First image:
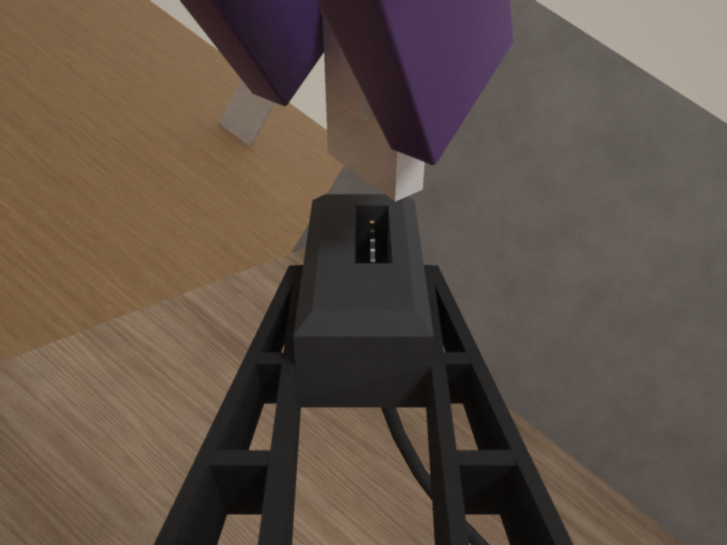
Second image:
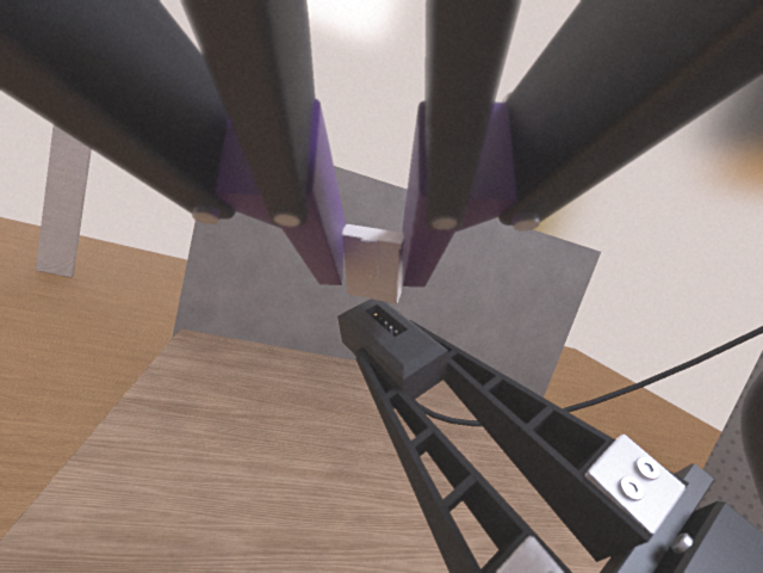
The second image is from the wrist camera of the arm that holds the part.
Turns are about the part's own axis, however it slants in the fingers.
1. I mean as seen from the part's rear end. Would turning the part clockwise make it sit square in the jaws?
no
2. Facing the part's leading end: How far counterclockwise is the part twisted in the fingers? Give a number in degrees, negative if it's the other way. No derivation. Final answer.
+15
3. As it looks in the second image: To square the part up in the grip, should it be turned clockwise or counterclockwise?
counterclockwise
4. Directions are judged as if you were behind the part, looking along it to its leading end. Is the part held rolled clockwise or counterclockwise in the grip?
clockwise
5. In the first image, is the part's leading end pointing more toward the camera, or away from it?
away
